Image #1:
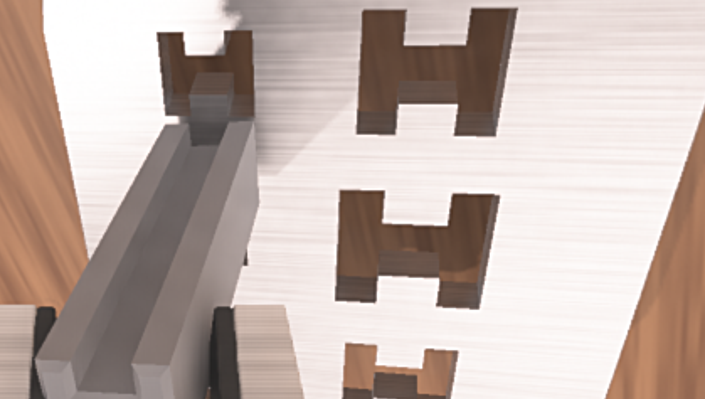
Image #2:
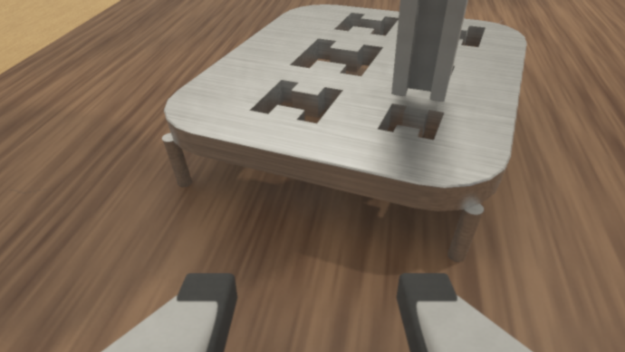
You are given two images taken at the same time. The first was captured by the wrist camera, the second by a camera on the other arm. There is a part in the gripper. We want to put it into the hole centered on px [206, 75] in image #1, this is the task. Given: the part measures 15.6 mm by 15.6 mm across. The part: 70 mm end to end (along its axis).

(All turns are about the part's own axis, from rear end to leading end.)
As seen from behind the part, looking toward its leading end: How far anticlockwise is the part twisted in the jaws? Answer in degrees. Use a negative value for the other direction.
8

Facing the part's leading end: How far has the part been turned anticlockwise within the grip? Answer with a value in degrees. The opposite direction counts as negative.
-8

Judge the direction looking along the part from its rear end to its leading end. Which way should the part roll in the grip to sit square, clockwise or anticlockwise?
clockwise
